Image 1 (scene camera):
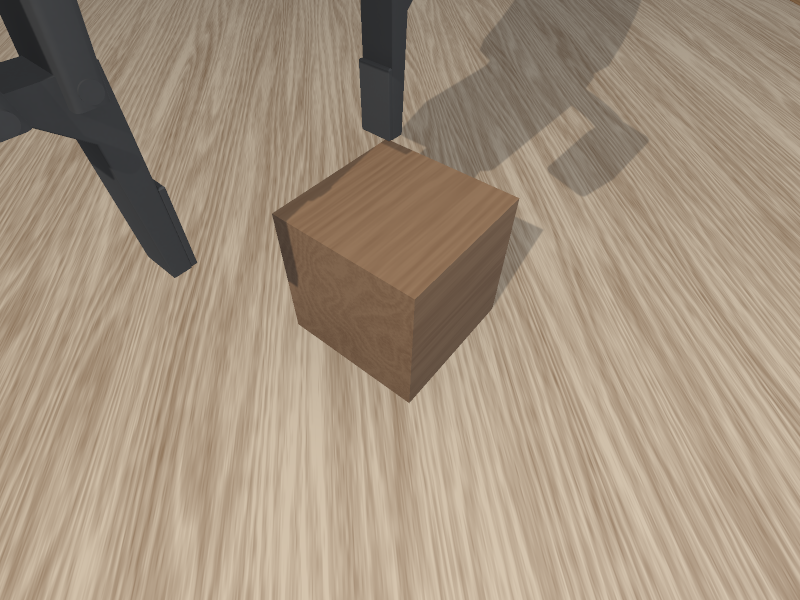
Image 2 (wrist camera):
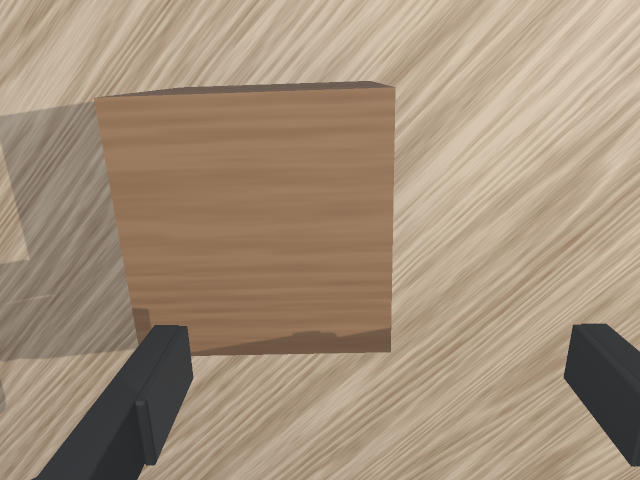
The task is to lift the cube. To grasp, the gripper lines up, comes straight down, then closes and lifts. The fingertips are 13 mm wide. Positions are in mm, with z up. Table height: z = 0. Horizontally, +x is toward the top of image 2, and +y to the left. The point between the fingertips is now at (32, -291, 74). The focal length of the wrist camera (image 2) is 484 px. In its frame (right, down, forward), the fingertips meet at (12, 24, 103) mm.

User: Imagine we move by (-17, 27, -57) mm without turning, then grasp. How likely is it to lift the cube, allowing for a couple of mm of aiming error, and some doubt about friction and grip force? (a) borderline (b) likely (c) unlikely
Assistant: c

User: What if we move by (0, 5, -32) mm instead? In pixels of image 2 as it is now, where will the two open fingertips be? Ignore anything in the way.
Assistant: (203, 288) and (494, 287)

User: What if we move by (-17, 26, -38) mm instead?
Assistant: (142, 331) and (409, 330)

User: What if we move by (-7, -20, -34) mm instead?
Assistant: (294, 309) and (576, 308)

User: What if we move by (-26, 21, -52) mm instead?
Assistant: (176, 332) and (417, 332)

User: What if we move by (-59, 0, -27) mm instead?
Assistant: (231, 470) and (492, 470)

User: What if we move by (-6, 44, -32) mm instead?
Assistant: (68, 305) and (350, 304)

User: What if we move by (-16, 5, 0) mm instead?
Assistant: (174, 413) and (531, 413)
